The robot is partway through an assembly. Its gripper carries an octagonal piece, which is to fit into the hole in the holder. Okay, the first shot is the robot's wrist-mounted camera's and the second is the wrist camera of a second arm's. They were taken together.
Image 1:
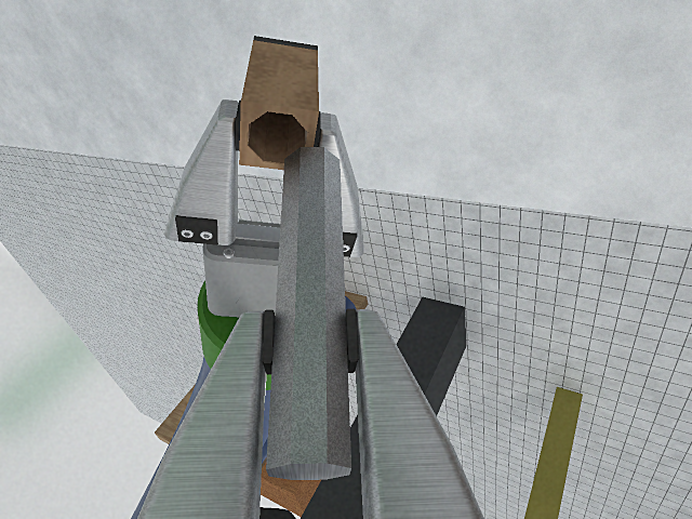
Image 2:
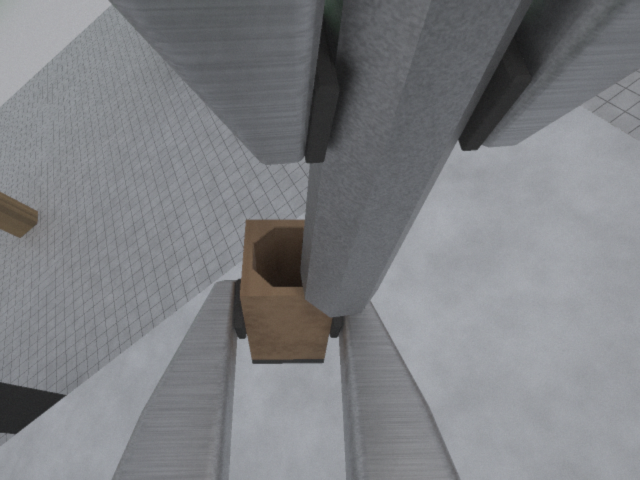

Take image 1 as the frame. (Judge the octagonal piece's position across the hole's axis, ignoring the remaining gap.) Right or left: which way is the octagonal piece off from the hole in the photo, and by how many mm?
Right, 12 mm

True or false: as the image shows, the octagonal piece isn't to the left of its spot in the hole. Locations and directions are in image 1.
True

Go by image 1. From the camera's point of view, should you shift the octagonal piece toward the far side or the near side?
The near side

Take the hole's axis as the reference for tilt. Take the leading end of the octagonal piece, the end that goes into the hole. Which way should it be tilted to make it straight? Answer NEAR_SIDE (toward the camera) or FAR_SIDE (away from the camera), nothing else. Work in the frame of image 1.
FAR_SIDE

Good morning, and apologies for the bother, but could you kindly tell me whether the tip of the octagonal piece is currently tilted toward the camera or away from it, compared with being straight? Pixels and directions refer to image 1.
Toward

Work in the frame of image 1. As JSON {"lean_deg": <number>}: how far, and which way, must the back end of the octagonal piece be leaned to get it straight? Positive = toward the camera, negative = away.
{"lean_deg": 8.1}
